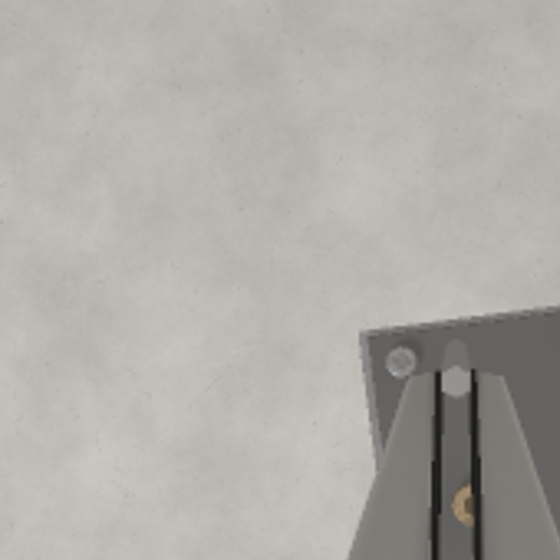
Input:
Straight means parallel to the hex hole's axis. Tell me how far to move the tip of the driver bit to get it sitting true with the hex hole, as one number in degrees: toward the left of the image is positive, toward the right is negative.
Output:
4°
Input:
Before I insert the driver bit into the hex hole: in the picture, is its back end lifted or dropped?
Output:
Dropped
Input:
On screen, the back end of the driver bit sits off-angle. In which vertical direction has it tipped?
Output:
Down
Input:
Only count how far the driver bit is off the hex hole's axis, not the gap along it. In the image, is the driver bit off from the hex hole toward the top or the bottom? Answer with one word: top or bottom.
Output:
top
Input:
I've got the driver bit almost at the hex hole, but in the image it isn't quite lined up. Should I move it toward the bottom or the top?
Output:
bottom
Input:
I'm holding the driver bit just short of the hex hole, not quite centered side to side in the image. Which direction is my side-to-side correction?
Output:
Rightward.
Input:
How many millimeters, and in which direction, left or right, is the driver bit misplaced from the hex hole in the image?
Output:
5.0 mm, left
